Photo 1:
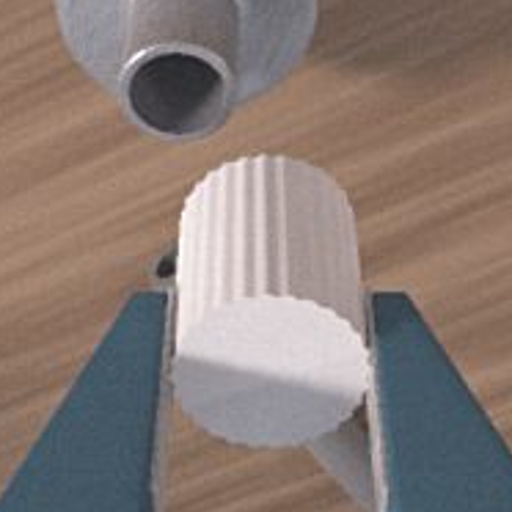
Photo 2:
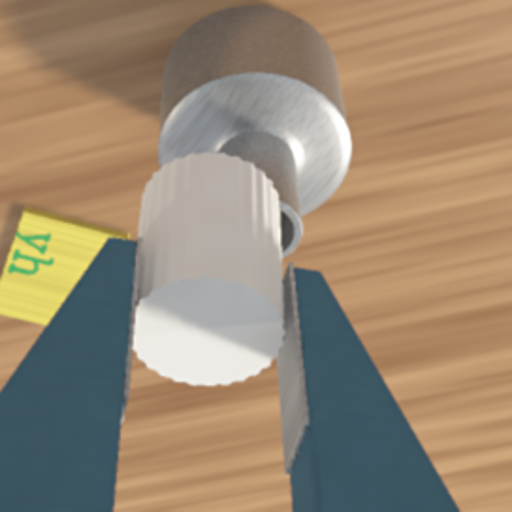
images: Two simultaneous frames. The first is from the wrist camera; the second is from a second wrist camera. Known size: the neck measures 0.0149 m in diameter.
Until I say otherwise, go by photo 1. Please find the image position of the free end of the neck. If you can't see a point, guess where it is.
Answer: [177, 94]
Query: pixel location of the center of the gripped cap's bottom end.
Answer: [267, 226]
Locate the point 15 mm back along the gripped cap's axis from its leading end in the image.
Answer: [269, 313]
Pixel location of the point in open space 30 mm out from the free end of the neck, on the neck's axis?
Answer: [159, 262]
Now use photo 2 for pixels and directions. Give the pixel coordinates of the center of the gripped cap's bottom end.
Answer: [210, 205]
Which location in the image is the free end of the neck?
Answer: [258, 232]
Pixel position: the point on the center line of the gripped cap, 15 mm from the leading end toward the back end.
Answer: [207, 281]
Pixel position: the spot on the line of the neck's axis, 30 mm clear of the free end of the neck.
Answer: [266, 382]
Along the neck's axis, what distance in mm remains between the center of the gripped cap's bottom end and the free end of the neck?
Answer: 10 mm
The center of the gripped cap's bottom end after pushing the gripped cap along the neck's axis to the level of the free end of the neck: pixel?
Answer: [210, 163]
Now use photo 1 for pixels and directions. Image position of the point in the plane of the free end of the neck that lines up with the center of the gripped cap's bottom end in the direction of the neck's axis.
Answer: [267, 175]
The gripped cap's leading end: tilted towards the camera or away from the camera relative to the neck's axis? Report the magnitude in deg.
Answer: 2 degrees away
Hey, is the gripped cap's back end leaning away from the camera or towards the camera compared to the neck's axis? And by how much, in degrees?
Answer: 2 degrees towards
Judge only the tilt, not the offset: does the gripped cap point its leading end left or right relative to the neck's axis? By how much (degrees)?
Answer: 1 degree left
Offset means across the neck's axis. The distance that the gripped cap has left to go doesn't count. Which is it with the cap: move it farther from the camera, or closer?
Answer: Move it closer to the camera, 12 mm.
